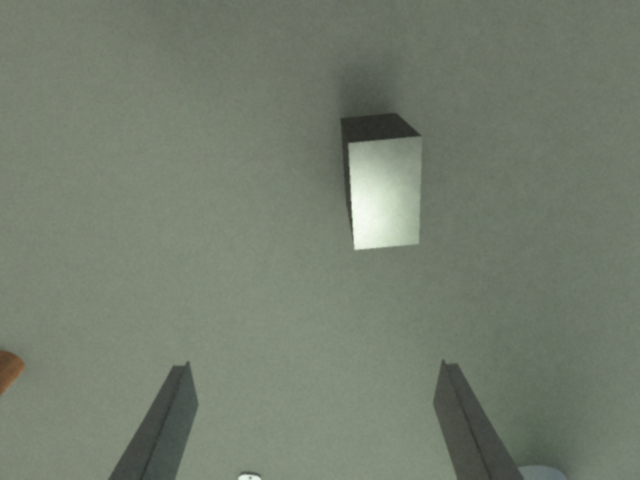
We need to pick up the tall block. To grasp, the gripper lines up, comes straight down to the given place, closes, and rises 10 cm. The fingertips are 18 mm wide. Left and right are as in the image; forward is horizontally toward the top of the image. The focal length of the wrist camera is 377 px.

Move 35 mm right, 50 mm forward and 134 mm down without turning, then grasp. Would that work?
Yes.
